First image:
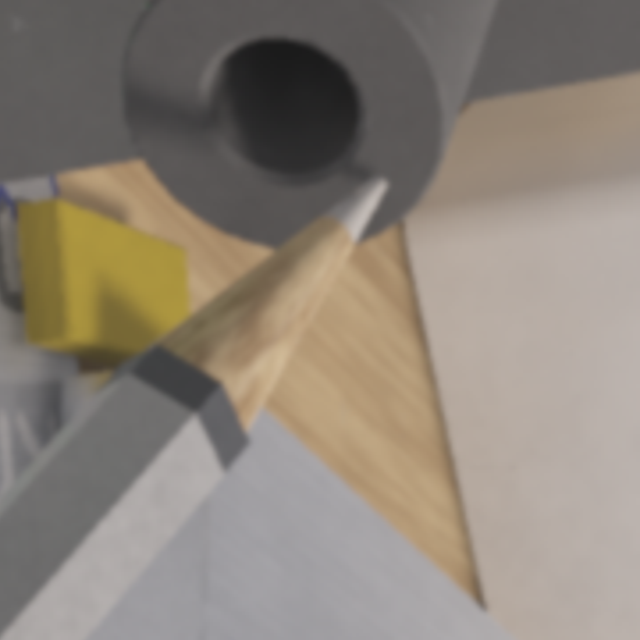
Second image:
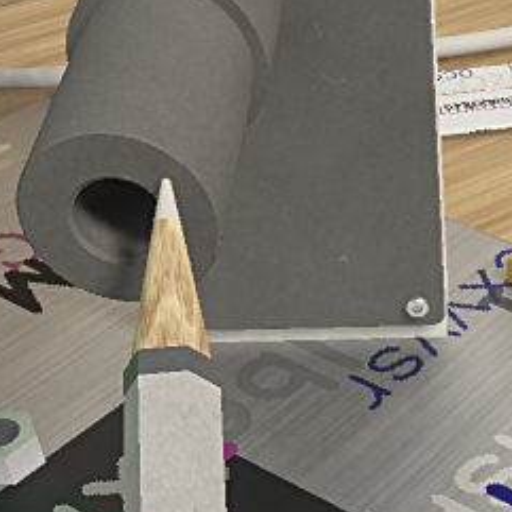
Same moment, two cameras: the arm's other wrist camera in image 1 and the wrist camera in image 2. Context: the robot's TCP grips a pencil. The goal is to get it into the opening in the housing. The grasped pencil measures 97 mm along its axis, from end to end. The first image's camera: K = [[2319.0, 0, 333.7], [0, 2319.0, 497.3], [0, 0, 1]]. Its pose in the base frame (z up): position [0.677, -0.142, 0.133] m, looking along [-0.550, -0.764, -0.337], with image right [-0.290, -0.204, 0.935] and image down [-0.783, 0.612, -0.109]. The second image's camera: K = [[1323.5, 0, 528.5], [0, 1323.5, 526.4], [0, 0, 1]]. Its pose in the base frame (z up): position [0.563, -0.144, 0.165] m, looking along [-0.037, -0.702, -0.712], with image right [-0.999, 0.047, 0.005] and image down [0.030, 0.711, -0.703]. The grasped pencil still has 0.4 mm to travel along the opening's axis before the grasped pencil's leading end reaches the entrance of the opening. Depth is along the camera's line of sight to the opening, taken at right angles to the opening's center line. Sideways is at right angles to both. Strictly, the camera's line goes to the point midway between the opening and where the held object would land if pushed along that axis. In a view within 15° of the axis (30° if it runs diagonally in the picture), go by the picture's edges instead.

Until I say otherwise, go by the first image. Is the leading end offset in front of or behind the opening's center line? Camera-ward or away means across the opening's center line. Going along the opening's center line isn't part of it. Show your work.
The first image: leading end at (380, 181), opening at (281, 111)
The second image: leading end at (165, 181), opening at (119, 221)
Let g be the gap along the axis, d the offset away from the first image's camera, and s the offset to the right in the first image
s ≈ 8.6 mm
In the first image it looks 1.6 mm out along the axis: 0.53 g + 0.85 d - 0.04 s = 1.6
In the second image it looks 3.7 mm across the axis (right is positive): 0.98 d + 0.19 s = 3.7
Solving: g = 0.3 mm, d = 2.1 mm
Answer: Behind
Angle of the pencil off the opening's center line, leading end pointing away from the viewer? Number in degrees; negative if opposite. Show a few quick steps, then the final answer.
Leading end at (380, 181)
30 mm back along its center line: (146, 448)
If it were straight, that would be at (291, 420)
The difference has a component of 106.7 px away from the viewer
At about 11.74 px/mm, that's 106.7 / 11.74 = 9.1 mm
Its rear end leans asin(9.1 / 30) = 18° that way, so its leading end points toward the viewer
Answer: -18
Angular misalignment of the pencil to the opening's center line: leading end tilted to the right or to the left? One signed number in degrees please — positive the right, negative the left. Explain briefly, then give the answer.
Leading end at (380, 181)
30 mm back along its center line: (146, 448)
If it were straight, that would be at (291, 420)
The difference has a component of 123.3 px to the left
At about 15.29 px/mm, that's 123.3 / 15.29 = 8.1 mm
Its rear end leans asin(8.1 / 30) = 16° that way, so its leading end points to the right
Answer: 16
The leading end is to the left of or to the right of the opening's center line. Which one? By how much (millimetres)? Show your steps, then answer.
Leading end at (380, 181), opening at (281, 111)
Gap along the axis ≈ 0.4 mm
Pushed straight in, it lands at (381, 179)
Its miss has a component of 117.5 px to the right
Scale that way ≈ 13.62 px/mm
Offset = 117.5 / 13.62 = 8.6 mm
Answer: 8.6 mm right
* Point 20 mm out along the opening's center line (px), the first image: (215, 257)
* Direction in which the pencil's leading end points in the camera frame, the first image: [0.53, -0.67, 0.52]
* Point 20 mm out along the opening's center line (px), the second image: (89, 319)
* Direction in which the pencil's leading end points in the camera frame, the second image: [-0.12, -0.93, 0.36]
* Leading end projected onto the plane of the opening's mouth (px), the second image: (166, 179)
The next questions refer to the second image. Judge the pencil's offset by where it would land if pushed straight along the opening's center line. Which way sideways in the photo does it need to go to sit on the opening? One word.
left
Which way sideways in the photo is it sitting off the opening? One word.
right
